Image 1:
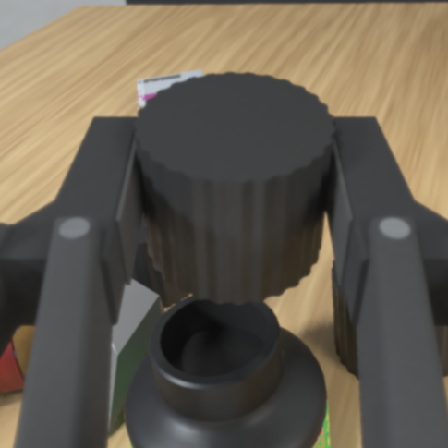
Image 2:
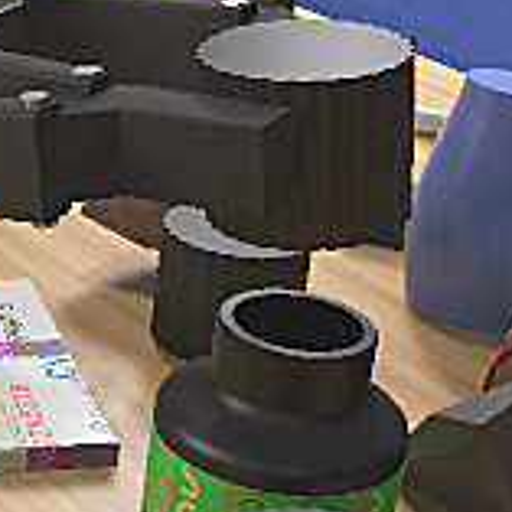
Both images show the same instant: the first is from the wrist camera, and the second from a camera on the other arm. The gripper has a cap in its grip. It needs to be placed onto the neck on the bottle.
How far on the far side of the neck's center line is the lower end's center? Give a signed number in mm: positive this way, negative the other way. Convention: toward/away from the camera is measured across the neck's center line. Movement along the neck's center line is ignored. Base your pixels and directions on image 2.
-8.1

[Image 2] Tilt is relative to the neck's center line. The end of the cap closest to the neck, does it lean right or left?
It leans right.

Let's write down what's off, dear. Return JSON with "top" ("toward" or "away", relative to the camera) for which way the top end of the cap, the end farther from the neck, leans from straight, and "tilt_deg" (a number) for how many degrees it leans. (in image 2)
{"top": "toward", "tilt_deg": 3}

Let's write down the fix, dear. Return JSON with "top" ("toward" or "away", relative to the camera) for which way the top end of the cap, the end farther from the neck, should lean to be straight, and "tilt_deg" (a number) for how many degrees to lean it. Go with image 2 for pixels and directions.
{"top": "away", "tilt_deg": 3}

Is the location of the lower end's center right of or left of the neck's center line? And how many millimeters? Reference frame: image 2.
1.5 mm left

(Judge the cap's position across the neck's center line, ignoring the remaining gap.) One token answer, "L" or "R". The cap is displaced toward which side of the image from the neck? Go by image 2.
L
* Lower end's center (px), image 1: (234, 237)
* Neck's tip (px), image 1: (213, 333)
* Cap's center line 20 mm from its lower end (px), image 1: (234, 164)
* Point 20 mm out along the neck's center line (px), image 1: (201, 267)
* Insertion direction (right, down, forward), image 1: [0.12, 0.86, 0.50]
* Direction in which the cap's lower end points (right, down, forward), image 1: [0.00, 0.79, 0.61]
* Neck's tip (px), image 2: (298, 321)
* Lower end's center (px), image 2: (308, 209)
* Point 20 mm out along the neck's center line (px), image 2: (314, 225)
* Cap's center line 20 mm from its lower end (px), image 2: (306, 104)
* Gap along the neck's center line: 26.0 mm
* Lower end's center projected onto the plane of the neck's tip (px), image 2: (287, 337)
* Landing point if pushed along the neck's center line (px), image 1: (247, 324)

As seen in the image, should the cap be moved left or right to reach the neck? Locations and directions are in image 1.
Left

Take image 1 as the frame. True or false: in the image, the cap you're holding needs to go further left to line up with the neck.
True
